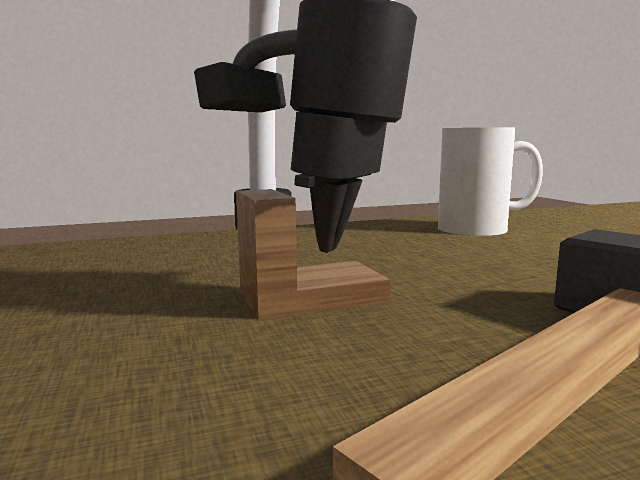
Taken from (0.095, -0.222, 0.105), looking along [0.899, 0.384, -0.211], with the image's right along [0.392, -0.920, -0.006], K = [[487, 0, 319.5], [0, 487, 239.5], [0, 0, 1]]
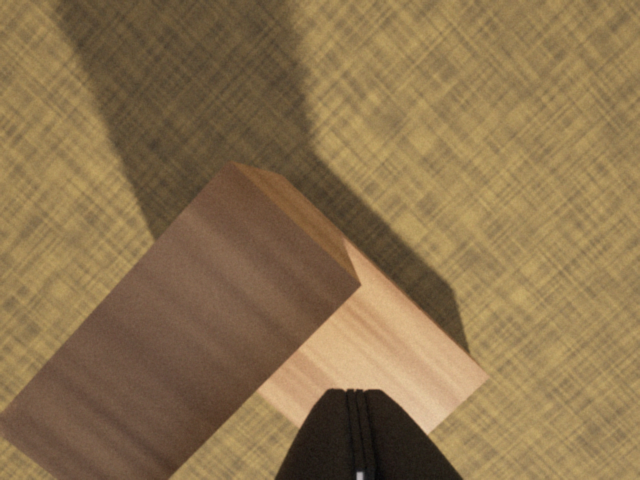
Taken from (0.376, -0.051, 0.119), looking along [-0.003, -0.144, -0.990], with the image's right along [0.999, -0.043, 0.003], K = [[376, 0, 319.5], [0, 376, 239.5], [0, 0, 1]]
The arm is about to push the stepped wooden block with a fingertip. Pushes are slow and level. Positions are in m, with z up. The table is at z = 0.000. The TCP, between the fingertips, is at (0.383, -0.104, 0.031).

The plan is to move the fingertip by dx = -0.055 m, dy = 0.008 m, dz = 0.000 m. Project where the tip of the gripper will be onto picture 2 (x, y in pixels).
(135, 377)

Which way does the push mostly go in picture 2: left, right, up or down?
left

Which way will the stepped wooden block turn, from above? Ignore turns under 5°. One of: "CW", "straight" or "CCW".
CW

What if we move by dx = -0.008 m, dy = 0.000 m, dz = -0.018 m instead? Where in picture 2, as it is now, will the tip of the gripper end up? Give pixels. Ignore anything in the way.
(322, 364)

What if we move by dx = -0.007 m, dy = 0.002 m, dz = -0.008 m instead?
(325, 374)
